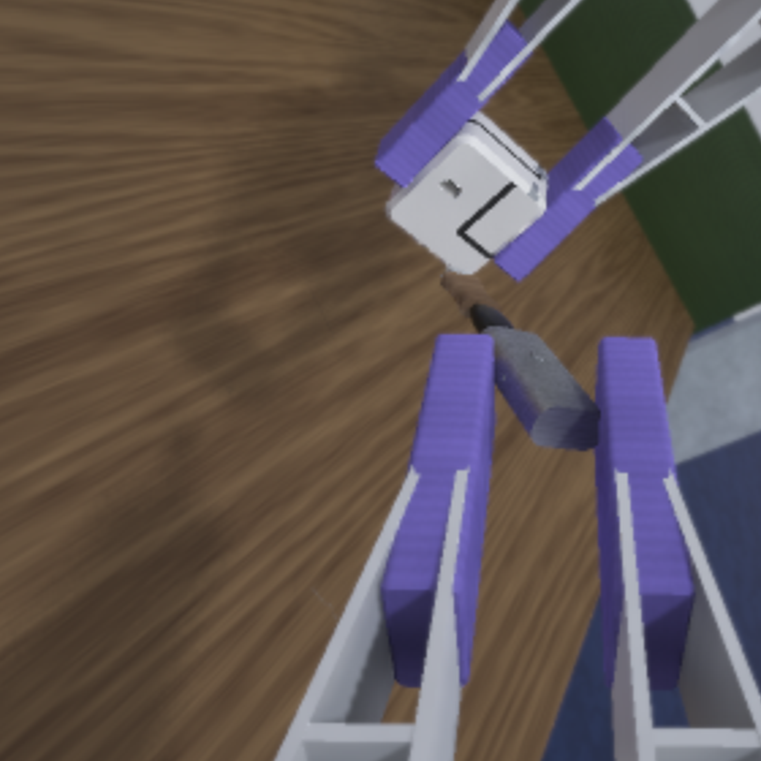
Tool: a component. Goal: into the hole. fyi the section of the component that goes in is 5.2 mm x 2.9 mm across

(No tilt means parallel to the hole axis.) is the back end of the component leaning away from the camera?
no

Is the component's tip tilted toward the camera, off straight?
No.

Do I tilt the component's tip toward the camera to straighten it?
Yes.

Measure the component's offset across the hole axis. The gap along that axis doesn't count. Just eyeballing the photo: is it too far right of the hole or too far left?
It's too far right.

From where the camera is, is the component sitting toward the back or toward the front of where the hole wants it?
back

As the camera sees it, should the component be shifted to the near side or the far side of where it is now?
the near side

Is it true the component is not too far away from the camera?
No

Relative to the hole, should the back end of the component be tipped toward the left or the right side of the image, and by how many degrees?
Toward the left side, 22 degrees

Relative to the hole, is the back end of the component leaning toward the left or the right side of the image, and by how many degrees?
Toward the right side, 22 degrees
